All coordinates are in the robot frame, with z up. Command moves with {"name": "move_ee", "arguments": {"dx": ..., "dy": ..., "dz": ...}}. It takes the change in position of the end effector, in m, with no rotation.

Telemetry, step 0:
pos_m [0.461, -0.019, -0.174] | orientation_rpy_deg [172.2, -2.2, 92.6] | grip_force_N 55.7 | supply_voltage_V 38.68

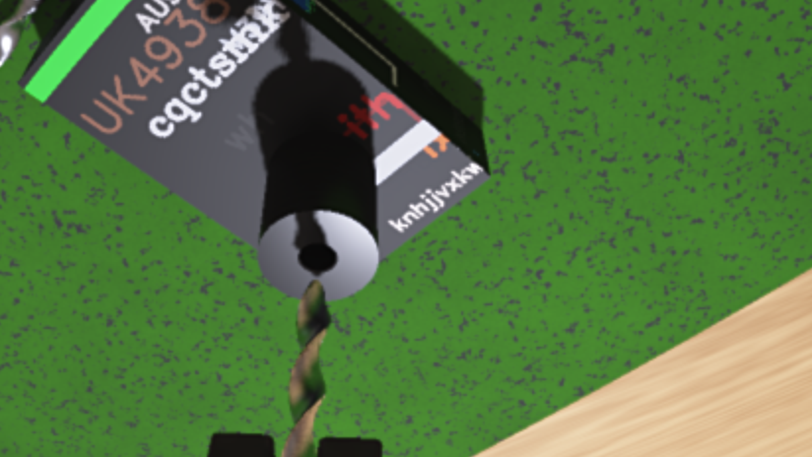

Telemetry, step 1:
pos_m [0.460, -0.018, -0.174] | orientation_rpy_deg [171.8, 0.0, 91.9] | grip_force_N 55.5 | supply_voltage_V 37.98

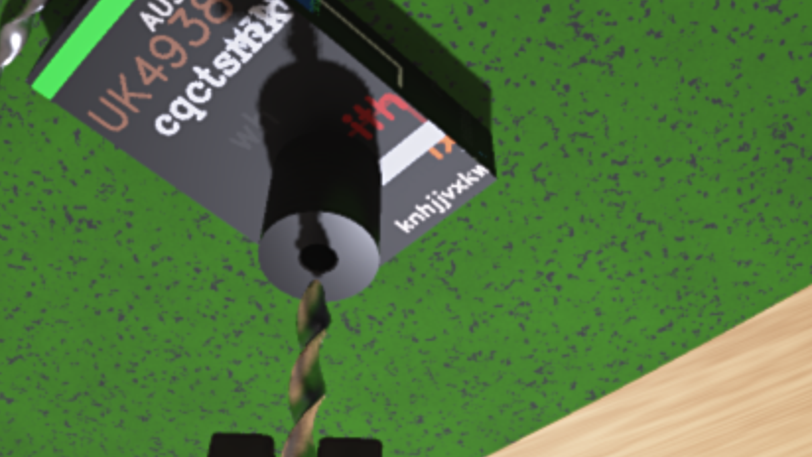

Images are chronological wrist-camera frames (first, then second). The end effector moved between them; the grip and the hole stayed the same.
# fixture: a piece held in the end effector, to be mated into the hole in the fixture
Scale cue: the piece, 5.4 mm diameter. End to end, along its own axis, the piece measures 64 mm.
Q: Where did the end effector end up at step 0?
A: [0.461, -0.019, -0.174]

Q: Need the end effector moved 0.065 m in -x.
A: {"name": "move_ee", "arguments": {"dx": -0.065, "dy": 0.000, "dz": 0.000}}

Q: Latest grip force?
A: 55.5 N
